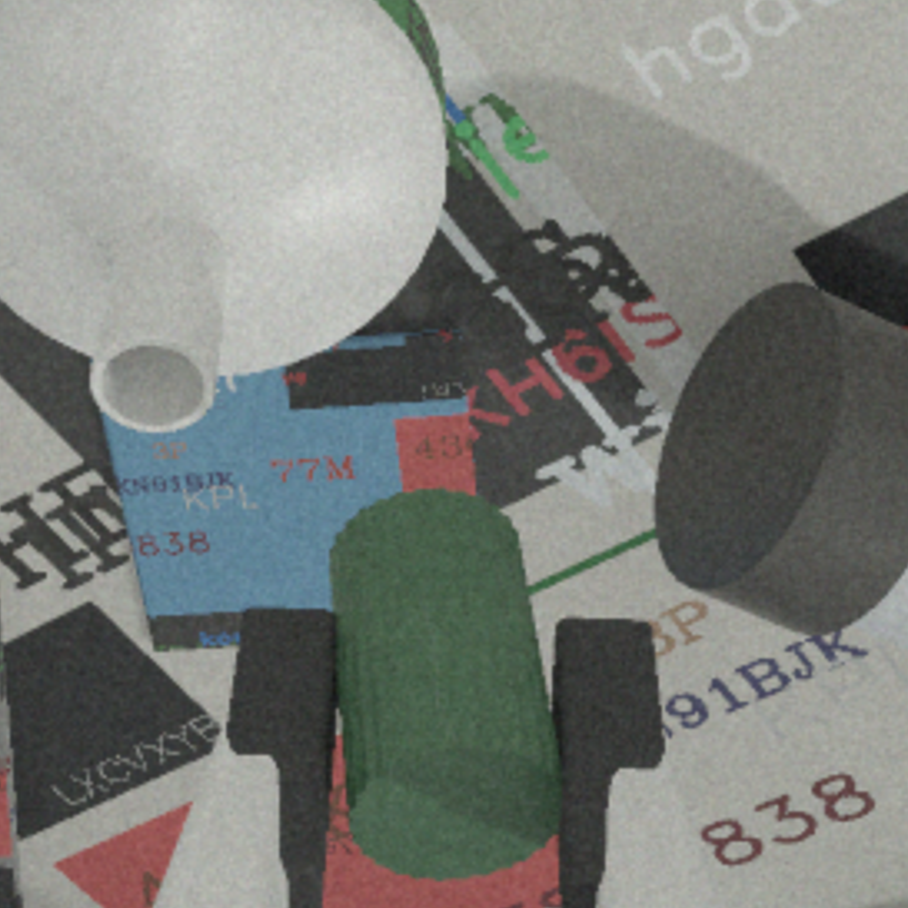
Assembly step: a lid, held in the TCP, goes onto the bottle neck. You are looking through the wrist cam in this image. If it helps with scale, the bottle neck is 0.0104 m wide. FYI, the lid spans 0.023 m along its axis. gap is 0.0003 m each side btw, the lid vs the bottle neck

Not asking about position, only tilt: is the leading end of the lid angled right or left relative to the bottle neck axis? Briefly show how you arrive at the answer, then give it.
Leading end at [424, 555]
20 mm back along its center line: [453, 779]
If it were straight, that would be at [427, 769]
The difference has a component of 27.7 px right
At about 14.36 px/mm, that's 27.7 / 14.36 = 1.9 mm
Its back end leans asin(1.9 / 20) = 5° that way, so its leading end points left
Answer: Left
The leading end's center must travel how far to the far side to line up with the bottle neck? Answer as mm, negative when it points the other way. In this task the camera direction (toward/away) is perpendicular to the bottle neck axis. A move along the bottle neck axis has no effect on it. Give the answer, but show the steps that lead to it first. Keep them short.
Leading end at [424, 555], bottle neck at [152, 386]
Gap along the axis ≈ 11.0 mm
Pushed straight on, it lands at [423, 457]
Its miss has a component of 52.6 px to the far side
Scale that way ≈ 9.22 px/mm
Offset = 52.6 / 9.22 = 5.7 mm
Answer: -5.7
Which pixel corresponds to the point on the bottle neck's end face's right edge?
[215, 390]
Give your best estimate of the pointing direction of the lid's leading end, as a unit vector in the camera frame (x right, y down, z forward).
[-0.08, -0.55, 0.83]
